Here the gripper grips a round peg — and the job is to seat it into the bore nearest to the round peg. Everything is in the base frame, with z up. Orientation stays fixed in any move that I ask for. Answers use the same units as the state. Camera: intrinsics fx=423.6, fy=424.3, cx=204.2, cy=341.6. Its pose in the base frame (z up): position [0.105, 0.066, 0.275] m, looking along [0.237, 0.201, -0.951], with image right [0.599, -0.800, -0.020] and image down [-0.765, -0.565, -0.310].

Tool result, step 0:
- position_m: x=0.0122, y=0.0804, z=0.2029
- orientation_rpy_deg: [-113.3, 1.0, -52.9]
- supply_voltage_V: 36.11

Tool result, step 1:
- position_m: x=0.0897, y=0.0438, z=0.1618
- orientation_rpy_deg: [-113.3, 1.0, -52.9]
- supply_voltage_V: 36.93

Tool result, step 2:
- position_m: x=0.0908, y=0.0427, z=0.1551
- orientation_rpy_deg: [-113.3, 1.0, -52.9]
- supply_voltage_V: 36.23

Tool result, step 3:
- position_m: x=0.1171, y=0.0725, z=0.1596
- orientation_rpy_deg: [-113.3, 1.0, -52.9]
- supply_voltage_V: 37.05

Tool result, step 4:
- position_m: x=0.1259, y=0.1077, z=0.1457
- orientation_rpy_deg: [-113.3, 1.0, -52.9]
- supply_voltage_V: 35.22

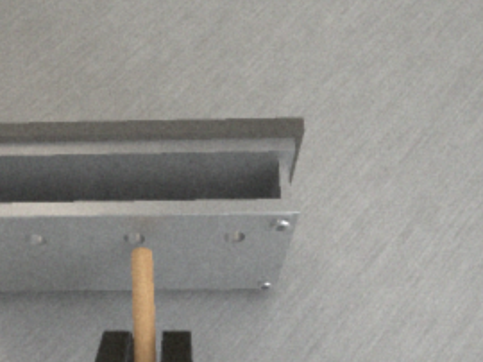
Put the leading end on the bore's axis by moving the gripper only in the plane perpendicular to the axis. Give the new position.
x=0.1244, y=0.1098, z=0.1470
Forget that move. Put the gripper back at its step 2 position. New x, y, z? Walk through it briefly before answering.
Now at x=0.1259, y=0.1077, z=0.1457
Move by x=-0.0351, y=-0.0650, z=0.0094
x: 0.1259 - 0.0351 = 0.0908
y: 0.1077 - 0.0650 = 0.0427
z: 0.1457 + 0.0094 = 0.1551
Answer: x=0.0908, y=0.0427, z=0.1551
